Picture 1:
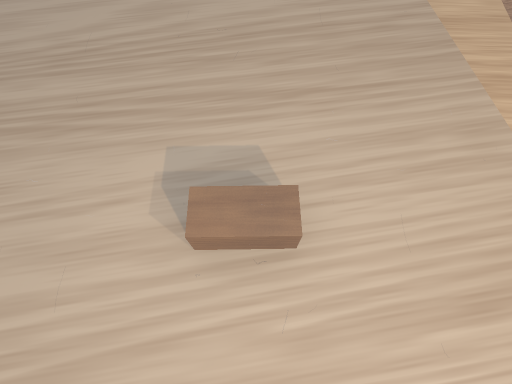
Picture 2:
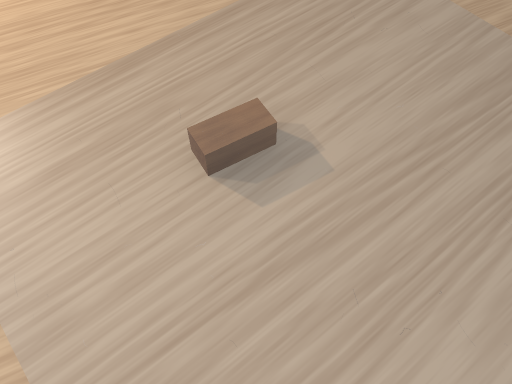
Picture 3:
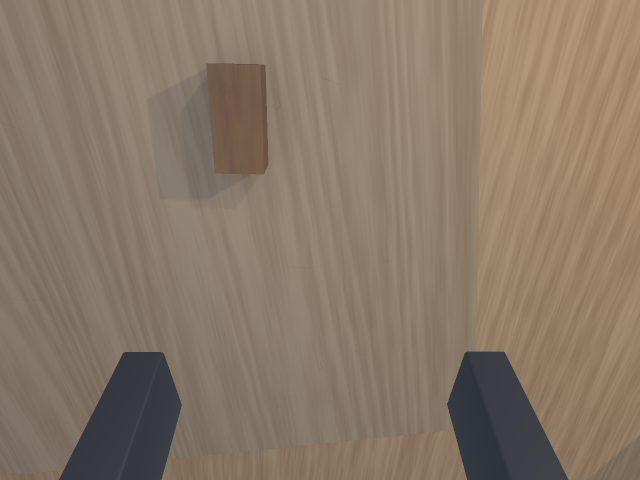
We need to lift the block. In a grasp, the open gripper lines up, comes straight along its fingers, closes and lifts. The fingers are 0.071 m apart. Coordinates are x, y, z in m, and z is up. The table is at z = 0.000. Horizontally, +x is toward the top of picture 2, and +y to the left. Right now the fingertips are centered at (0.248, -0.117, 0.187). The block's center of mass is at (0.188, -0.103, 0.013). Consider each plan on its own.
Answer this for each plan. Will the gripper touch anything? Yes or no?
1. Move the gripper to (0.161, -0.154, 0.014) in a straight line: Yes
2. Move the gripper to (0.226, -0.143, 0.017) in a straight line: No
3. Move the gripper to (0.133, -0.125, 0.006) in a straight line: Yes
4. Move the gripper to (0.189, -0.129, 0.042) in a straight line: No
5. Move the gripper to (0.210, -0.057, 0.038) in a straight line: No
